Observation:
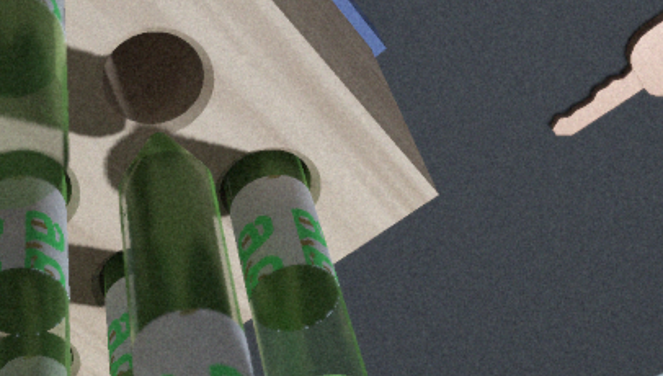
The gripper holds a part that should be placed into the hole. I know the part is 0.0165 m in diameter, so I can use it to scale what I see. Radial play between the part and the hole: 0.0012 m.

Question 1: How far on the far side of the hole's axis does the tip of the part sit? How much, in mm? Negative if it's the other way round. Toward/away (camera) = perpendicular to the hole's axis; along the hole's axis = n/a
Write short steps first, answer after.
Tip at (158, 142), hole at (153, 84)
Gap along the axis ≈ 9.5 mm
Pushed straight in, it lands at (154, 113)
Its miss has a component of 28.7 px farther from the camera
Scale that way ≈ 4.77 px/mm
Offset = 28.7 / 4.77 = 6.0 mm
Answer: 6.0

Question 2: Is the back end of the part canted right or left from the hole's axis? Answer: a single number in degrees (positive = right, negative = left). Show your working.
Tip at (158, 142)
50 mm back along its center line: (187, 338)
If it were straight, that would be at (187, 338)
The difference has a component of 0.0 px right
At about 6.89 px/mm, that's 0.0 / 6.89 = 0.0 mm
Its back end leans asin(0.0 / 50) = 0° that way
Answer: 0
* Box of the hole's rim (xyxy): [102, 36, 205, 128]
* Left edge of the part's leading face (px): (147, 144)
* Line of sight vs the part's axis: 34°
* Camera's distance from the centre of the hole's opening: 18.2 cm
